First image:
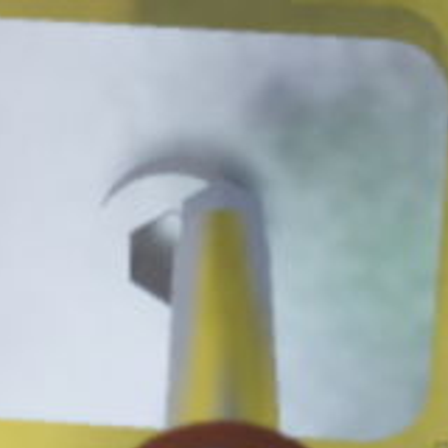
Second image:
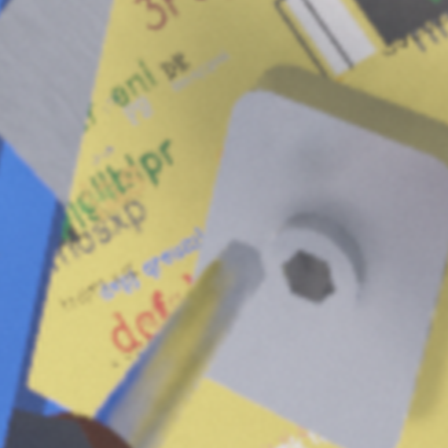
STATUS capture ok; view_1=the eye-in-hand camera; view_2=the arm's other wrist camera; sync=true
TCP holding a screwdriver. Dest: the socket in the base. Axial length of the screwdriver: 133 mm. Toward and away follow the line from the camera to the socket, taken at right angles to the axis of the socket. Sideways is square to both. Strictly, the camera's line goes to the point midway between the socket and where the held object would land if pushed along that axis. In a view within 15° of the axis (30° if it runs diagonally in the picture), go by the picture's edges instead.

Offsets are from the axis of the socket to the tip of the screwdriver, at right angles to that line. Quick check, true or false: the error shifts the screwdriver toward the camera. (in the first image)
True
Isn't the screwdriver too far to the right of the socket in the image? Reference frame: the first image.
Yes
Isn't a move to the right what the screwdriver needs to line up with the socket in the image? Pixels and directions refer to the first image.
No
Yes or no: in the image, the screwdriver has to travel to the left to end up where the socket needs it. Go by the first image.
Yes
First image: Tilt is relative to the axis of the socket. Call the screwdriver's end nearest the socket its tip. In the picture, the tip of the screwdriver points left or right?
left
